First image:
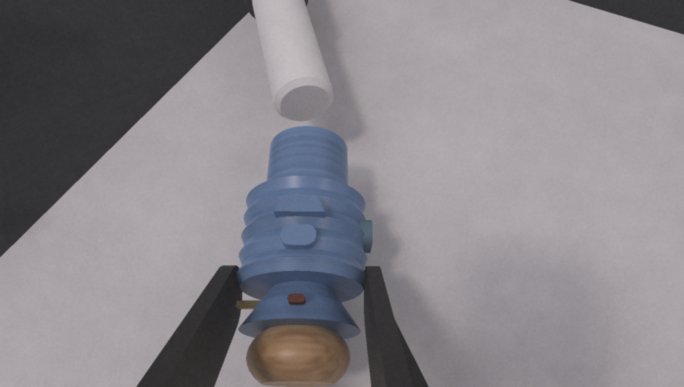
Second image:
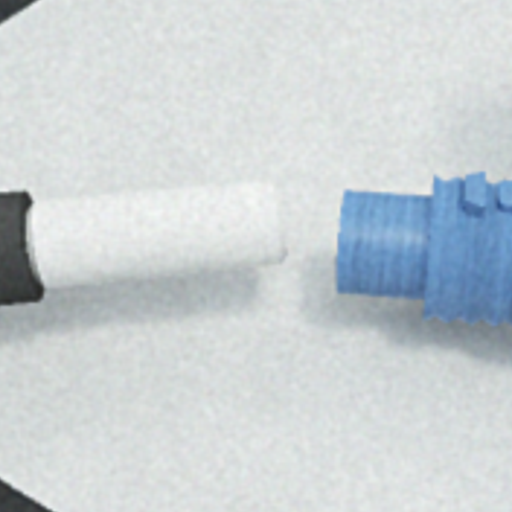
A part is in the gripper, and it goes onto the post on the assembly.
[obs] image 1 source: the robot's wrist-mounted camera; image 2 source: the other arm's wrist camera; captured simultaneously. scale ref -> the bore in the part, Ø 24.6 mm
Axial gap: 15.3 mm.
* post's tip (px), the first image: [305, 104]
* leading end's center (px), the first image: [309, 150]
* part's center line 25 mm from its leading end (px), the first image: [306, 209]
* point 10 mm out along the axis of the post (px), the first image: [310, 124]
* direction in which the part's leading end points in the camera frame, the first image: [0.00, -0.87, 0.50]
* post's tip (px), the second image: [283, 221]
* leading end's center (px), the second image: [341, 241]
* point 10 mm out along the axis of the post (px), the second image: [320, 217]
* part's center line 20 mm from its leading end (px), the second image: [414, 246]
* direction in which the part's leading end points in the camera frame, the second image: [-1.00, -0.07, 0.03]
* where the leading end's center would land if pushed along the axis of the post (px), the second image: [285, 247]
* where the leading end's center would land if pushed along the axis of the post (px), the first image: [301, 119]
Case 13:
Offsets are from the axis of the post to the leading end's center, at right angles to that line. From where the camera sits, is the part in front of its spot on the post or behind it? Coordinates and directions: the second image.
behind
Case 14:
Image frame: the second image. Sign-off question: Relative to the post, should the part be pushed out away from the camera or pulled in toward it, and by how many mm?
In toward the camera, 4.0 mm
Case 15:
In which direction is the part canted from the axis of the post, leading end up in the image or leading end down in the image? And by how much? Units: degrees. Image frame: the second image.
10 degrees up
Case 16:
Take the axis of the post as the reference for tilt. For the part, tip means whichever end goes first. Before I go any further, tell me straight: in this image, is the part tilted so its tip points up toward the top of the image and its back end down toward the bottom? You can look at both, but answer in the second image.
Yes
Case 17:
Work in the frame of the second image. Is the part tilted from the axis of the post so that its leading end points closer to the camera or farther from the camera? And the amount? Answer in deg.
10 degrees farther
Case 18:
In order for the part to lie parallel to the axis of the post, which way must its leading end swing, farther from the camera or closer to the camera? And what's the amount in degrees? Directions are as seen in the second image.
10 degrees closer
